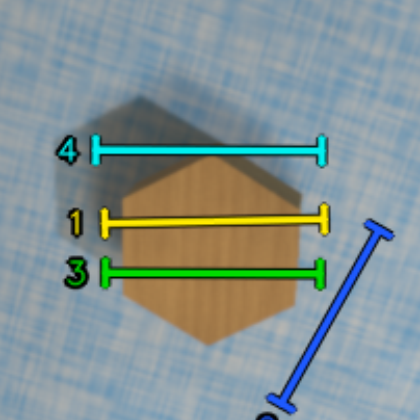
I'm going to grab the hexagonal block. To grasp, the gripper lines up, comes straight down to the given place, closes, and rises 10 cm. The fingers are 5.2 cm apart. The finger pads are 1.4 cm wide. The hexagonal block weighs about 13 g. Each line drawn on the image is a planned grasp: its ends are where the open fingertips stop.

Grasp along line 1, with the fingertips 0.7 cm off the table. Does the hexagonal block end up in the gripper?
Yes.
